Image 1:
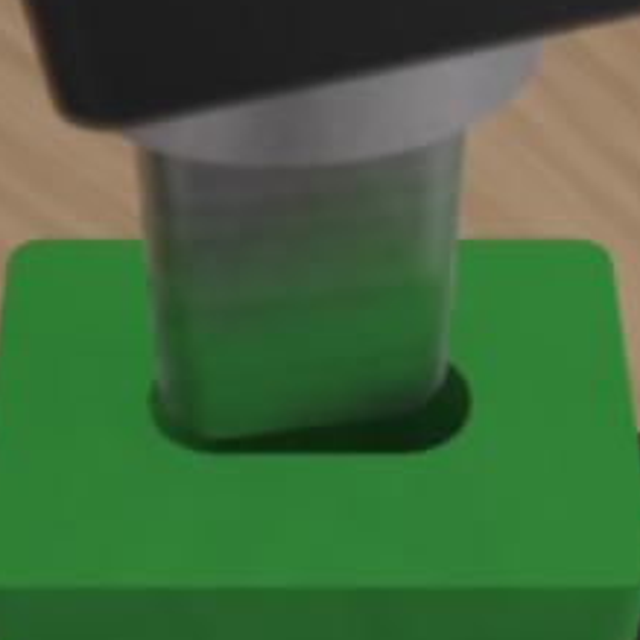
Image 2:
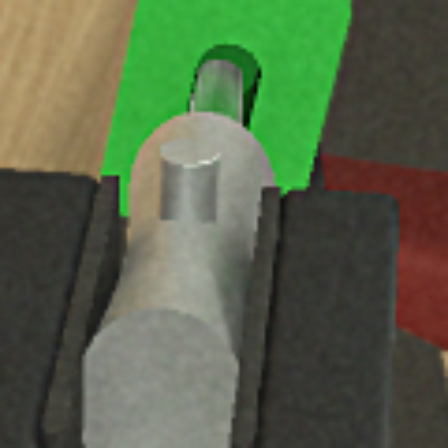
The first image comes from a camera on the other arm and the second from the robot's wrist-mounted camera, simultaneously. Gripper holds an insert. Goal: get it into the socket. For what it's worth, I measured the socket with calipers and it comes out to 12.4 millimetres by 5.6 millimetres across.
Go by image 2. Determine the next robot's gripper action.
Twist the insert 10° clockwise, as seen from its rear end. Then push it straight in.

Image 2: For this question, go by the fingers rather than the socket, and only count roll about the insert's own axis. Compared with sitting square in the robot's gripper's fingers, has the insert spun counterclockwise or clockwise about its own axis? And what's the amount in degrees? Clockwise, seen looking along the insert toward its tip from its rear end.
0°
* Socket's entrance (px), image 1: (309, 399)
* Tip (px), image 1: (302, 389)
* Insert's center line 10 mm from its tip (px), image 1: (301, 182)
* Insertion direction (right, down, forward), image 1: [0.00, 0.57, 0.82]
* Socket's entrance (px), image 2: (220, 108)
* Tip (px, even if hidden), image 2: (219, 114)
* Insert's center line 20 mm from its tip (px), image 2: (197, 222)
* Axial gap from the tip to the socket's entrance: 0.6 mm
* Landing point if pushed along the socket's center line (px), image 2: (219, 111)
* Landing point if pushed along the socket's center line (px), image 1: (302, 399)

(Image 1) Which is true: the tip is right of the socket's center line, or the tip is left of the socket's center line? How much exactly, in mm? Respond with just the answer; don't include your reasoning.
0.3 mm left
